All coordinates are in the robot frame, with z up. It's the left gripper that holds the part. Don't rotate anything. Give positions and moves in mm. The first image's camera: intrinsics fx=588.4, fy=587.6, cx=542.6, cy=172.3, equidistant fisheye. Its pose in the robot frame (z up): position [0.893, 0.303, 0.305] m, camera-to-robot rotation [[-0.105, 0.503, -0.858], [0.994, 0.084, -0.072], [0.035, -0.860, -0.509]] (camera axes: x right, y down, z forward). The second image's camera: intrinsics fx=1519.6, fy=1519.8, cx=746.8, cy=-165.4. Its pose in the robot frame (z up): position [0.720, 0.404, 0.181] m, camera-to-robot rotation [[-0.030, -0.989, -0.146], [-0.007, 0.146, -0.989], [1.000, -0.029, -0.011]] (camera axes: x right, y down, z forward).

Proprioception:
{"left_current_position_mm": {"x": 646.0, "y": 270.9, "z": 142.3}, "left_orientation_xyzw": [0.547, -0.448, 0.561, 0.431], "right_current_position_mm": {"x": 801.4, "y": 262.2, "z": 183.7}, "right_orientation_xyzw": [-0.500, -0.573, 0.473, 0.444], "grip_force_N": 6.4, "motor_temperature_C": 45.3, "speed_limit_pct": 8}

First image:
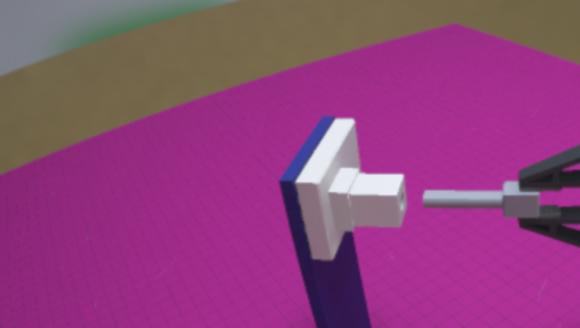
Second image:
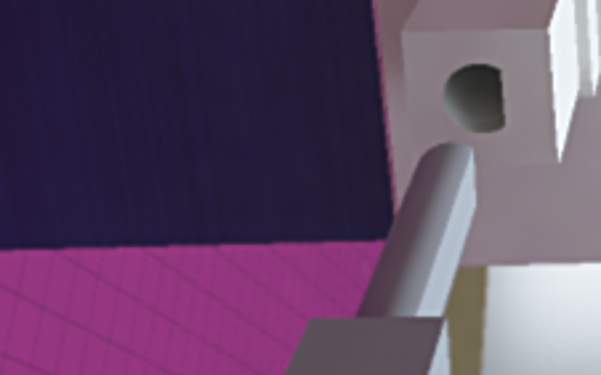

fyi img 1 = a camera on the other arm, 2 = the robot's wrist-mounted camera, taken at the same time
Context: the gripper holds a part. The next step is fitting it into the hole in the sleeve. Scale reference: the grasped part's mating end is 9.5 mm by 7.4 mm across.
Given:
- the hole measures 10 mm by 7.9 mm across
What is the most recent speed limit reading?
8%
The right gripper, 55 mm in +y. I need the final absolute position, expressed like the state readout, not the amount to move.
{"x": 801.4, "y": 317.2, "z": 183.7}
